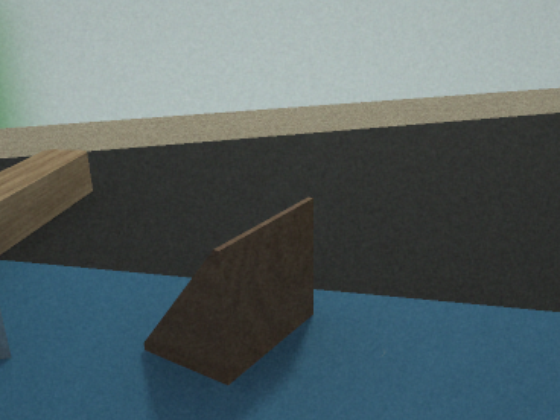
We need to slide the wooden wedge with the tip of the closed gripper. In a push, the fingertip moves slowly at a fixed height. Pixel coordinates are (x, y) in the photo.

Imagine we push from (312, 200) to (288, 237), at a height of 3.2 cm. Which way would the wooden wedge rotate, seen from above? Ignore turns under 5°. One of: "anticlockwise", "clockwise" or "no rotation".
clockwise
